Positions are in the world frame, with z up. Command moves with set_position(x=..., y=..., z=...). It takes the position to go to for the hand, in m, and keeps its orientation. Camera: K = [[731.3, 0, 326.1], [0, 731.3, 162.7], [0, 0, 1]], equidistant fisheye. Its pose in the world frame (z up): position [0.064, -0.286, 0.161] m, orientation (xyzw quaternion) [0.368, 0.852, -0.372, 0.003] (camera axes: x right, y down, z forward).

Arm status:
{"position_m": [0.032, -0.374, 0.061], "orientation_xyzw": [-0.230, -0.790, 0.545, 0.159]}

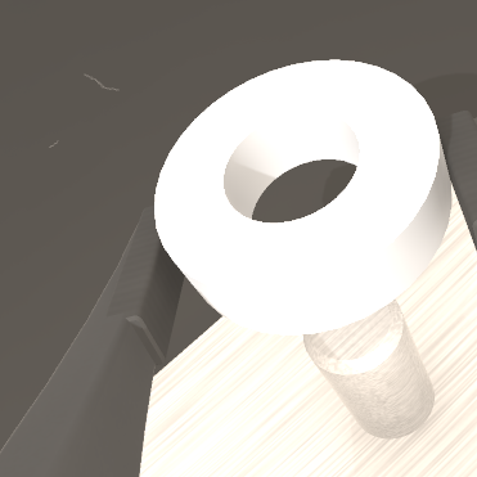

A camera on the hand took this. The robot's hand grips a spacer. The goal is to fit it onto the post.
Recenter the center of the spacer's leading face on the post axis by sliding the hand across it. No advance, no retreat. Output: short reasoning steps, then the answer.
Now at [0.032, -0.374, 0.061]
Move by [0.008, 0.014, 0.000]
x: 0.032 + 0.008 = 0.040
y: -0.374 + 0.014 = -0.360
z: 0.061 + 0.000 = 0.061
Final answer: set_position(x=0.040, y=-0.360, z=0.061)
